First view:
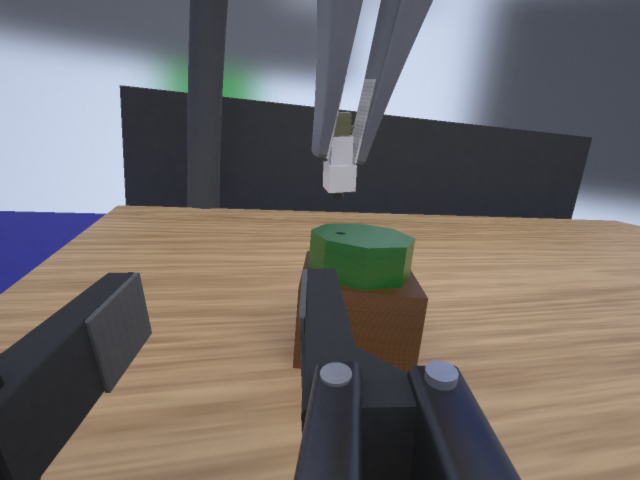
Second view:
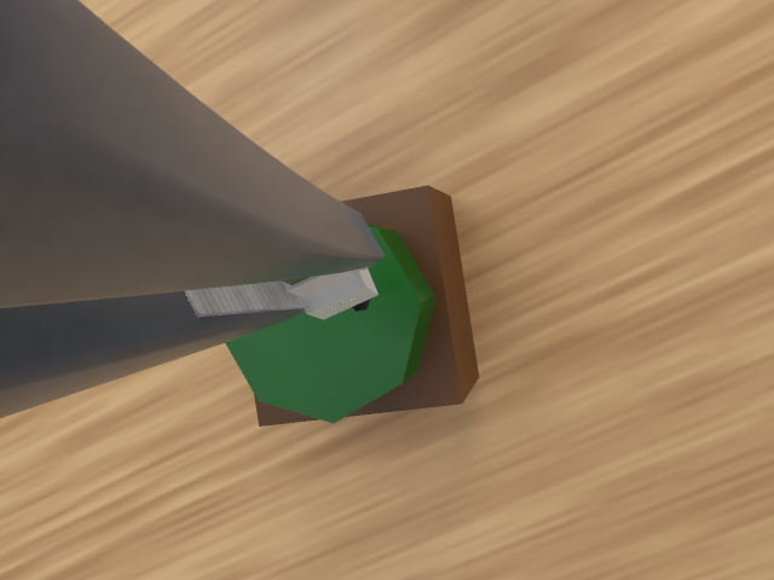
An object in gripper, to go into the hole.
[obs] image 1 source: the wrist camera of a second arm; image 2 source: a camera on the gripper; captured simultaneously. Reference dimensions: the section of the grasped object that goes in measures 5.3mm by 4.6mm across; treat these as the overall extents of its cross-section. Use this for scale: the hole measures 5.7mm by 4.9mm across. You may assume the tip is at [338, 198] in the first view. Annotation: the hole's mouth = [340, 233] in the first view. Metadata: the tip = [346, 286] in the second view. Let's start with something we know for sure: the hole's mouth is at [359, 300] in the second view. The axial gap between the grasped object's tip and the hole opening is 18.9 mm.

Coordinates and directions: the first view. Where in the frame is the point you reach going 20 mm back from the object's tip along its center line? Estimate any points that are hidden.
[339, 158]

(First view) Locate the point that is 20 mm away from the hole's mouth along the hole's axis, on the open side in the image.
[344, 195]

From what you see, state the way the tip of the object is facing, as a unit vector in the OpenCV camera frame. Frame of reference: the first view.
[-0.01, 0.91, 0.42]

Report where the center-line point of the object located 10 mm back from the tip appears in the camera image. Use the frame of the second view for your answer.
[335, 280]

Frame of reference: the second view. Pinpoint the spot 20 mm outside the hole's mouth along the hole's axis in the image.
[335, 306]

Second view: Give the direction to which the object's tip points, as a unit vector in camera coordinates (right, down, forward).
[0.19, 0.13, 0.97]

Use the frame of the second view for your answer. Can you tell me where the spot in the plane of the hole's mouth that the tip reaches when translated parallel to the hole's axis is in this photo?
[368, 282]

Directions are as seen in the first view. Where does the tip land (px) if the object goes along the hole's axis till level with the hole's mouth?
[335, 234]

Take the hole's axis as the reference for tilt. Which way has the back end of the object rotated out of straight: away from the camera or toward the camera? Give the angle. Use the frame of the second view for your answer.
Toward the camera, 4°

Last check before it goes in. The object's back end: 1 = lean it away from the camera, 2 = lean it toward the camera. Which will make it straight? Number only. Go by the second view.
1

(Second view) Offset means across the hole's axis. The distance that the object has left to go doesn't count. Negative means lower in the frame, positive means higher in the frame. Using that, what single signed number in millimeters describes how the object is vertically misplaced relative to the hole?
+3.9 mm

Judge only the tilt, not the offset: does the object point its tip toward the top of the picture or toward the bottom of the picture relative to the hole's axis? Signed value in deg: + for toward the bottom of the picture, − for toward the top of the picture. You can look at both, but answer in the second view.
10

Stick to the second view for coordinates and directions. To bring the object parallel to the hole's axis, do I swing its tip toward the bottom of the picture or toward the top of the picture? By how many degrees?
10° up

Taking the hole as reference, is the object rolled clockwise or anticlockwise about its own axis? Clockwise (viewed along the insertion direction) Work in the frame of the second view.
Anticlockwise

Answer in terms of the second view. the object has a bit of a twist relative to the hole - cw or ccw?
ccw

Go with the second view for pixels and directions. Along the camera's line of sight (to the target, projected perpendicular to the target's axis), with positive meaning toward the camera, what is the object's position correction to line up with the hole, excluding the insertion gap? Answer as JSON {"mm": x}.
{"mm": -3.2}
